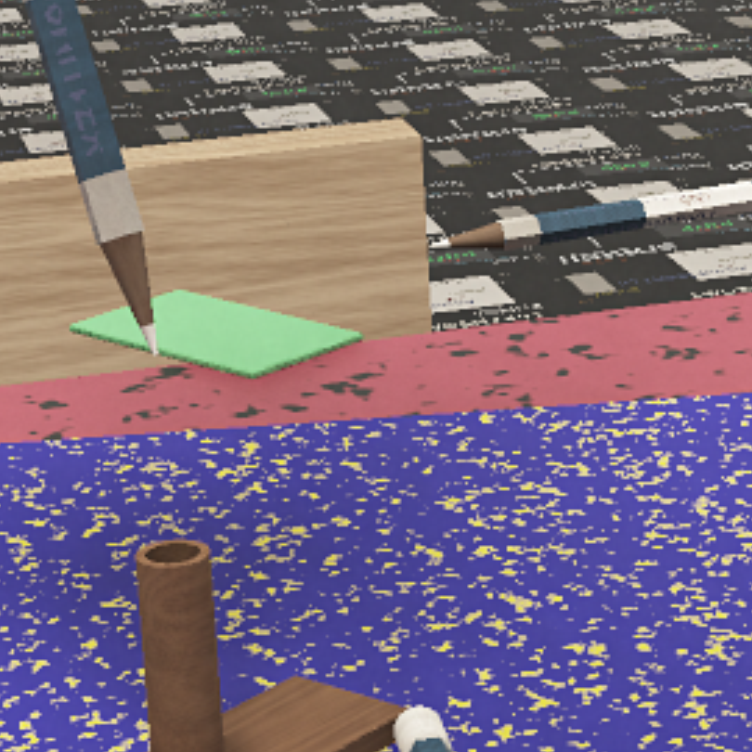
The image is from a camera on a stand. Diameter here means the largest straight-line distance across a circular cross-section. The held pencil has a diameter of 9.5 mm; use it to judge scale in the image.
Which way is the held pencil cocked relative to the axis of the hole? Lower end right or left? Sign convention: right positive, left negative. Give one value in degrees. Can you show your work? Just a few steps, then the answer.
Lower end at (155, 355)
50 mm back along its center line: (77, 93)
If it were straight, that would be at (135, 87)
The difference has a component of 59.6 px left
At about 5.53 px/mm, that's 59.6 / 5.53 = 10.8 mm
Its back end leans asin(10.8 / 50) = 12° that way, so its lower end points right
So: 12
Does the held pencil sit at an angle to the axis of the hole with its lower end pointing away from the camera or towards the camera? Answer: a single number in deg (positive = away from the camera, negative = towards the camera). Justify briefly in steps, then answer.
If it were straight, the held pencil would be seen about 73° from end-on
It's seen about 90° from end-on
Its back end leans 90 - 73 = 17° away from the camera, so its lower end points towards the camera
So: -17
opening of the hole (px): (172, 553)
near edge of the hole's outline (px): (173, 563)
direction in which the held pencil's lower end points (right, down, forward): [0.29, 0.95, -0.09]
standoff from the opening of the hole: 38.0 mm
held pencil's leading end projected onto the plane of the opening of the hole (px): (170, 552)
